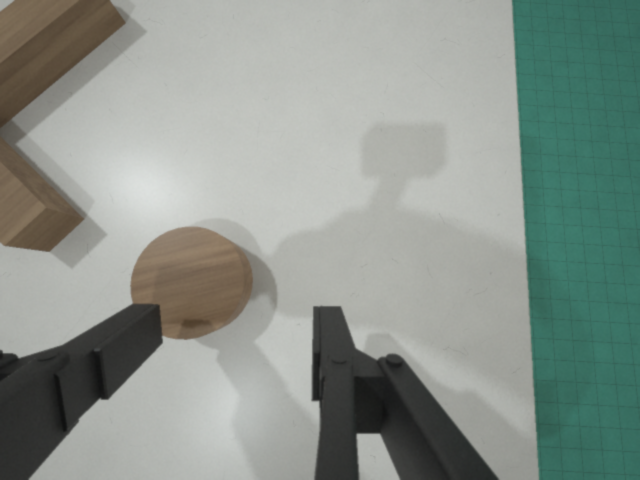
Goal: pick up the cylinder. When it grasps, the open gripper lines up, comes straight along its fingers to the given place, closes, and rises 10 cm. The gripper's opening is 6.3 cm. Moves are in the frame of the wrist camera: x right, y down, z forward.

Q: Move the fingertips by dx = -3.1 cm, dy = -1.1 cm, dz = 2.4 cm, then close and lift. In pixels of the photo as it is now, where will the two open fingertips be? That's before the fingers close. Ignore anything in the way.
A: [125, 287] and [251, 289]

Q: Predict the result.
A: It's held firmly, and lifts cleanly.
